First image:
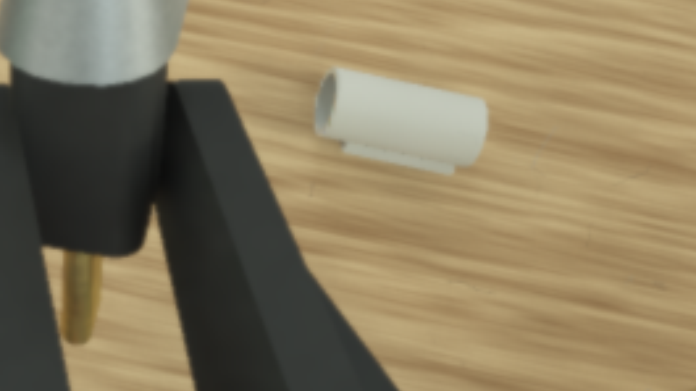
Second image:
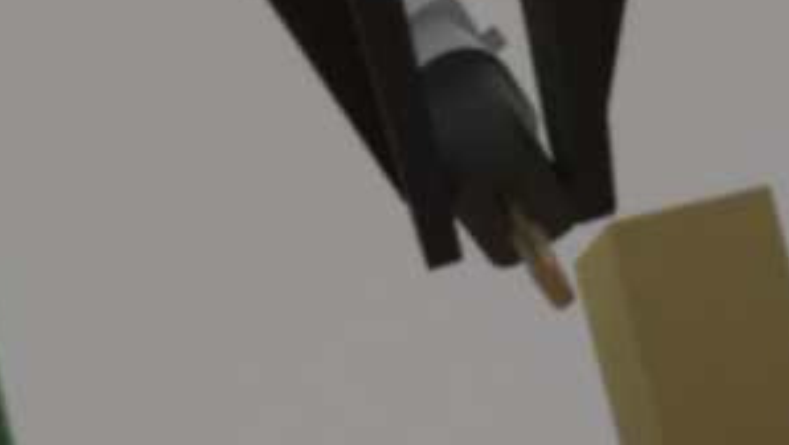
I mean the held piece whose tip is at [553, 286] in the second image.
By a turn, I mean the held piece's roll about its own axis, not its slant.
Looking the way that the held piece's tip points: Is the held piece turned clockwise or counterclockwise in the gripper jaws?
clockwise

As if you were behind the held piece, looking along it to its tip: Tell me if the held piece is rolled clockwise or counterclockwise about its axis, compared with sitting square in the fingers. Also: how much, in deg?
19° clockwise
